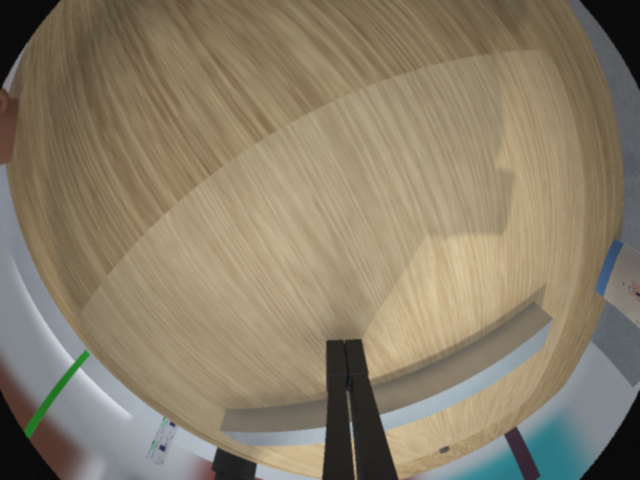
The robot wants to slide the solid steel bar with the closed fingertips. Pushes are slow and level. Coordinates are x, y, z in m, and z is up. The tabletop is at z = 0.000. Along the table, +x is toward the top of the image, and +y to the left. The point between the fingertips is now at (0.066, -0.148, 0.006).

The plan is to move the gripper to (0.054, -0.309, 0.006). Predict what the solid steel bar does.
It slides, and turns clockwise by about 10° (seen from above).

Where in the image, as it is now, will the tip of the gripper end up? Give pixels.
(549, 318)

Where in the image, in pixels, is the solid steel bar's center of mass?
(385, 408)

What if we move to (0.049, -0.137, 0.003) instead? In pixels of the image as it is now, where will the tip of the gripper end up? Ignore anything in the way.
(318, 365)

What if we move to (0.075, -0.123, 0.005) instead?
(284, 332)

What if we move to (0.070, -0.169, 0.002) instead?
(390, 333)

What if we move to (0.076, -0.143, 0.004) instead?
(332, 328)
